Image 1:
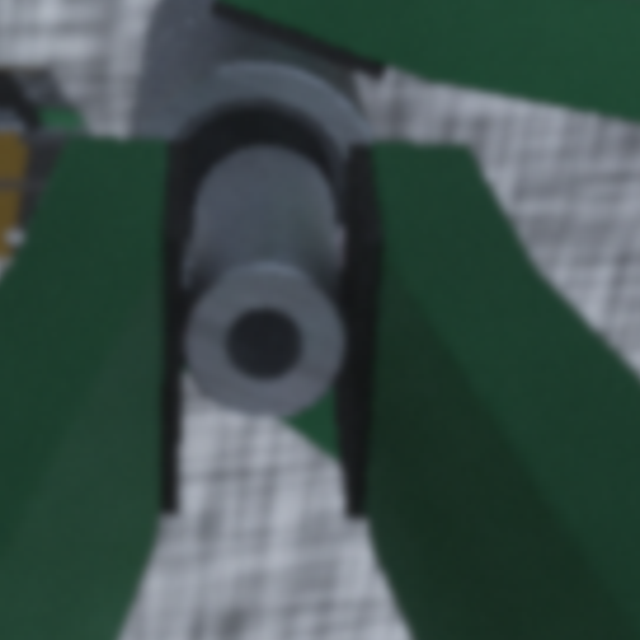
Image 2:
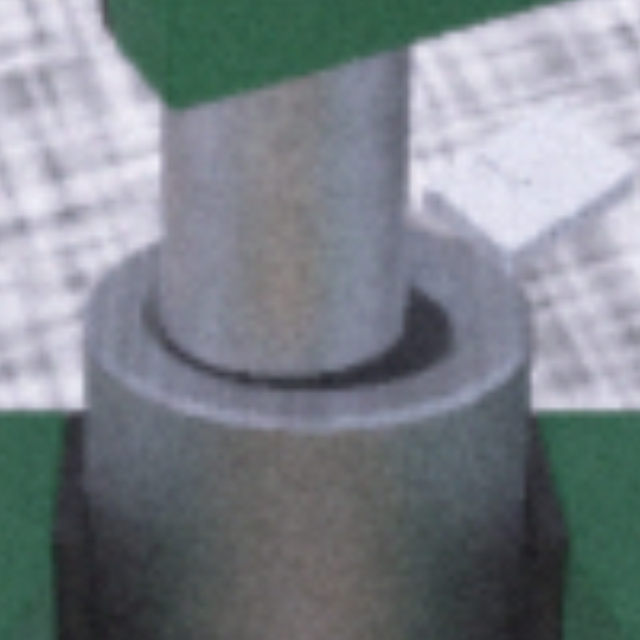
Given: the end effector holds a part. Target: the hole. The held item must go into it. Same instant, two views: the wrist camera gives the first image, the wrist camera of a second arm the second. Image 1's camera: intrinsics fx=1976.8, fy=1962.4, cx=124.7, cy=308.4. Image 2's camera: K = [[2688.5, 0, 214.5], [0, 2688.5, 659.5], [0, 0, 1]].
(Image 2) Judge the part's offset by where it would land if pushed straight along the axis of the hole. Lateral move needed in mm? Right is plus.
1 mm
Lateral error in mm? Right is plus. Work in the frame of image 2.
-1 mm
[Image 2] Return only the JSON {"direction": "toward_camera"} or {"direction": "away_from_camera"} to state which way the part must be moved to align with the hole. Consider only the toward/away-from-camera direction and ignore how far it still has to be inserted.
{"direction": "away_from_camera"}
